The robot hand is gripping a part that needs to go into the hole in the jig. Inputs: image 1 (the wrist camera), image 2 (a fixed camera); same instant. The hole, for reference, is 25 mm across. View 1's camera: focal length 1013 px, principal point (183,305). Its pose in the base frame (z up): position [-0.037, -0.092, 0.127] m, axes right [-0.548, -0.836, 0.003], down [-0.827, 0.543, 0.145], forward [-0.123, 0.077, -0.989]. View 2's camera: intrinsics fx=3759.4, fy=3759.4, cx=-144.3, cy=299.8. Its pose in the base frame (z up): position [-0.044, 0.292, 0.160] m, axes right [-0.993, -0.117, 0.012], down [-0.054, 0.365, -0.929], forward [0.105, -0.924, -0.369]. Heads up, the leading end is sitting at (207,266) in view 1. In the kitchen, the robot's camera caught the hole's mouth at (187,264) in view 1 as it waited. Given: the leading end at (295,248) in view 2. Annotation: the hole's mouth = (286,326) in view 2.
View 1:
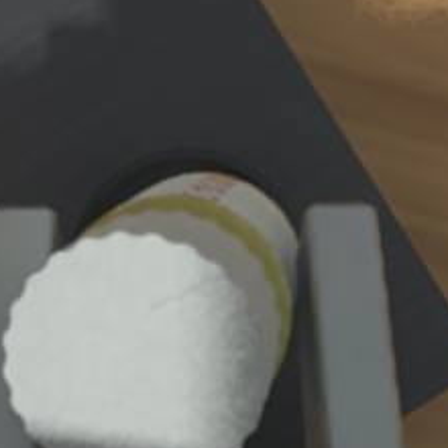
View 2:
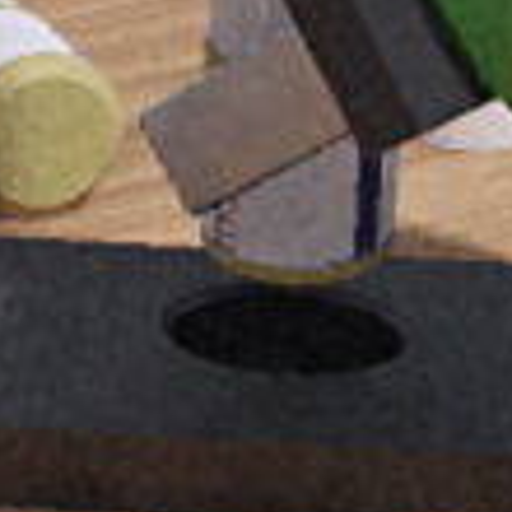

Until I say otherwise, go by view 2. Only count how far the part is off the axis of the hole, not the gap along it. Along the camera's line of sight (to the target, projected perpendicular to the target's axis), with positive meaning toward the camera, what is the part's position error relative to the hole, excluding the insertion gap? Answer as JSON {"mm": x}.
{"mm": -2.1}

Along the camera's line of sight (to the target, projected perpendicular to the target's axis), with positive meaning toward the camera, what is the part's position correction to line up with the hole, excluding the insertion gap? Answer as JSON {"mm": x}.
{"mm": 2.1}

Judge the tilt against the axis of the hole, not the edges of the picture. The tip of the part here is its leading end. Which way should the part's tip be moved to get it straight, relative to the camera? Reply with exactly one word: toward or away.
toward

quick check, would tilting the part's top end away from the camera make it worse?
no

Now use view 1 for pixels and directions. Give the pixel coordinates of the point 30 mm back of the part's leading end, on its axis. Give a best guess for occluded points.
(154,337)

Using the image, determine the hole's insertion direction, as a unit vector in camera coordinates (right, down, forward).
[0.00, -0.14, 0.99]

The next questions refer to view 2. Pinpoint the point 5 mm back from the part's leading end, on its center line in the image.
(297,208)

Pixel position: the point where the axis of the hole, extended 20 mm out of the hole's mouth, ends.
(296,151)

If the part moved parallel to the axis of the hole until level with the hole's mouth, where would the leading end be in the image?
(291,319)

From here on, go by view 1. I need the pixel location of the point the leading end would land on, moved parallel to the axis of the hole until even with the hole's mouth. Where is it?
(205,259)
